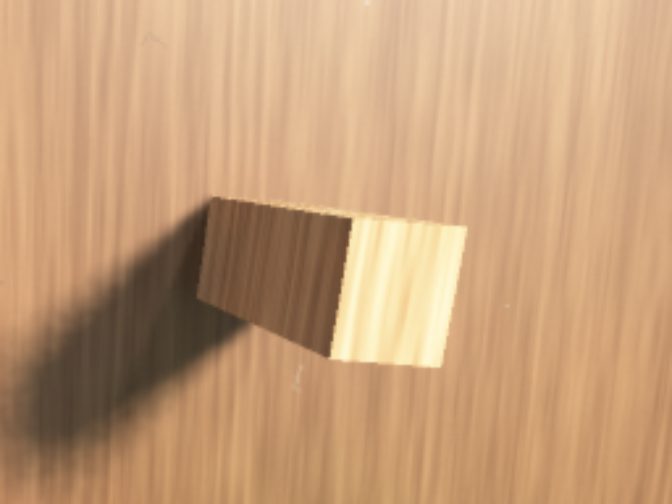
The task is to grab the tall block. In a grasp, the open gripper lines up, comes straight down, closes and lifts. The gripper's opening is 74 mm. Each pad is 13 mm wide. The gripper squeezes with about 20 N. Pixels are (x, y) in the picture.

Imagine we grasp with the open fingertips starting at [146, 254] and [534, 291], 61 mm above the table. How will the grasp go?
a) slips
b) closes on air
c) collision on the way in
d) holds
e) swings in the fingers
d
